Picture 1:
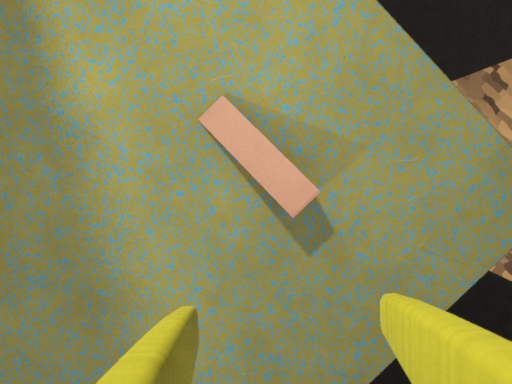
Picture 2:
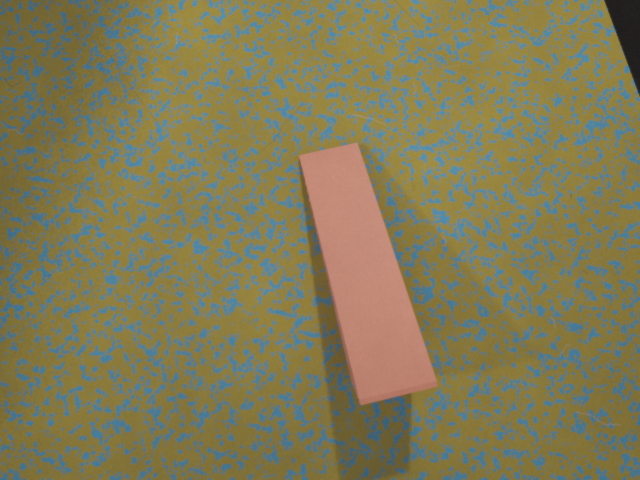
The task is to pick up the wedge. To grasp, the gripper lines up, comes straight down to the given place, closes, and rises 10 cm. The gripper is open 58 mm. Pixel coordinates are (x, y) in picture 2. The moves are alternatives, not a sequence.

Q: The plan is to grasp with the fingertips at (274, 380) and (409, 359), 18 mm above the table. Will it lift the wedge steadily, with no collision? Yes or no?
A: No

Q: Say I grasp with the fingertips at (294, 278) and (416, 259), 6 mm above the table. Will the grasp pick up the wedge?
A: Yes

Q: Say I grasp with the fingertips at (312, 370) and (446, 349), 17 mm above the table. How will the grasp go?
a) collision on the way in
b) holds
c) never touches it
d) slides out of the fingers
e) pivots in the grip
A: b

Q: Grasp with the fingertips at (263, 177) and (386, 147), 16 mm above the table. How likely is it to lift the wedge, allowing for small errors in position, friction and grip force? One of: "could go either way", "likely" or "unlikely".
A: unlikely

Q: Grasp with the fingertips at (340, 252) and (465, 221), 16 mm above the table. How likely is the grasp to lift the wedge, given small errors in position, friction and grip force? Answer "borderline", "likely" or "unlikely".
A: unlikely

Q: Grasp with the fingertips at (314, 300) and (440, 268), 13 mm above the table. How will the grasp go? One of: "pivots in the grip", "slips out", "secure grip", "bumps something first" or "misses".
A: secure grip

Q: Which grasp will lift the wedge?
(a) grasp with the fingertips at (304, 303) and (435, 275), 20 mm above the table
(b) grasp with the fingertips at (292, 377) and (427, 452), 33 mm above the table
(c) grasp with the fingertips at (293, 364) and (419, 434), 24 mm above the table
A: (a)

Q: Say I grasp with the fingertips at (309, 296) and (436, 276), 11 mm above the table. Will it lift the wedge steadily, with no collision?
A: Yes

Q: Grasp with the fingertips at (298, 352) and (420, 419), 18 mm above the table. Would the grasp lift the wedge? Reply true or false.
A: false

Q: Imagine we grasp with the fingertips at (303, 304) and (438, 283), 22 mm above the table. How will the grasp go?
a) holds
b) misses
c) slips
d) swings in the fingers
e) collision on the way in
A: a
